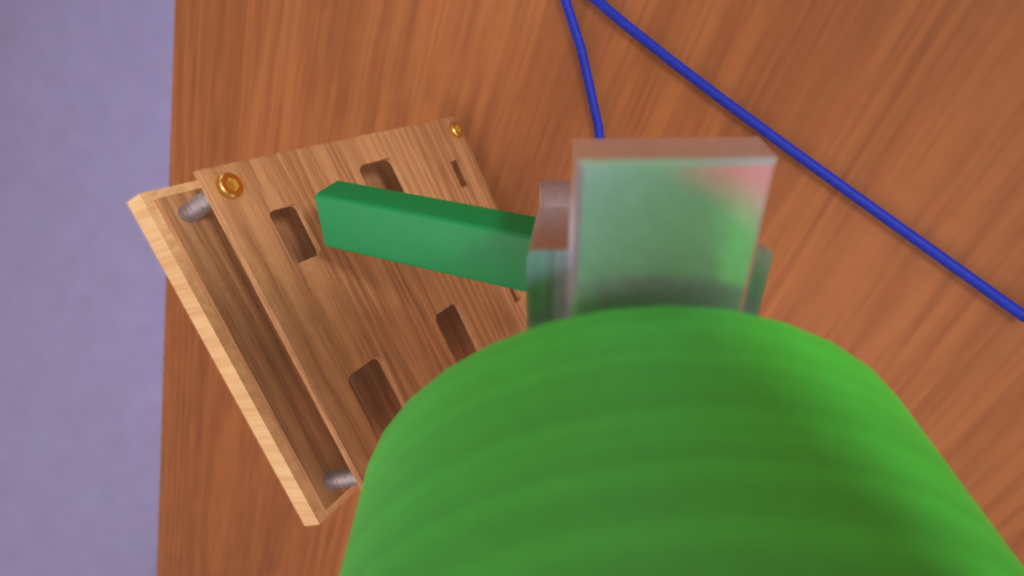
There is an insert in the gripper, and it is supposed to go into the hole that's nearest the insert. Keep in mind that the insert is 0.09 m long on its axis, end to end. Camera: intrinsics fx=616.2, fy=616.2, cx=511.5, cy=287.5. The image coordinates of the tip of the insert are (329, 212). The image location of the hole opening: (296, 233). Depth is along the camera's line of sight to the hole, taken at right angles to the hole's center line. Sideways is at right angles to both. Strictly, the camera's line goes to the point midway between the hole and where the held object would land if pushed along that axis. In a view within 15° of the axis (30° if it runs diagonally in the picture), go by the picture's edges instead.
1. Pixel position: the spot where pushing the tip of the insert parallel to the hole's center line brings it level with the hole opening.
(283, 237)
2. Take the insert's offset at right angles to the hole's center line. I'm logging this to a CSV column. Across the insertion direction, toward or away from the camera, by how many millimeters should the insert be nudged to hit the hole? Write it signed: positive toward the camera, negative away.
-4.1
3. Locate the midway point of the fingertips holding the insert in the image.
(585, 260)
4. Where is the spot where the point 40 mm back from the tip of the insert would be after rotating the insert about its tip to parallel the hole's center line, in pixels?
(457, 144)
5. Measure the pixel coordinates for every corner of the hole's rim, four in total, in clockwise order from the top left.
(267, 212), (297, 202), (322, 253), (294, 264)
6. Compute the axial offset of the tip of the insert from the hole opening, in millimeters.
18.1 mm
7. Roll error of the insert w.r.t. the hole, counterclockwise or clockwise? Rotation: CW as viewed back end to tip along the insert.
Counterclockwise
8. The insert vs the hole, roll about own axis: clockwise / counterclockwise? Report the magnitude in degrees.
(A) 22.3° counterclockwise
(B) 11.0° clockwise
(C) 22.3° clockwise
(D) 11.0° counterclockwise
D
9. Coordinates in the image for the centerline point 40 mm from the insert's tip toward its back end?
(482, 244)
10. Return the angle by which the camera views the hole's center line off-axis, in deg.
41.9°
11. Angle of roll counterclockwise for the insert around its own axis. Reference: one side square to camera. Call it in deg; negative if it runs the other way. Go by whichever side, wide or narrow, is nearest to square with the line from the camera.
32.2
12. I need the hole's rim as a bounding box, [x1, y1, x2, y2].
[267, 202, 322, 264]
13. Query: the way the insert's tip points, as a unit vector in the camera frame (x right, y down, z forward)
[-0.92, -0.21, 0.34]
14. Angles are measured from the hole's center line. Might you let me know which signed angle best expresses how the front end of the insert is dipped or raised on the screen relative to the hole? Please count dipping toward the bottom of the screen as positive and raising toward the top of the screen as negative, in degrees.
-31.1°
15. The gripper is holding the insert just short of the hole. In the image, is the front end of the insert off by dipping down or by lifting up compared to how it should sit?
up
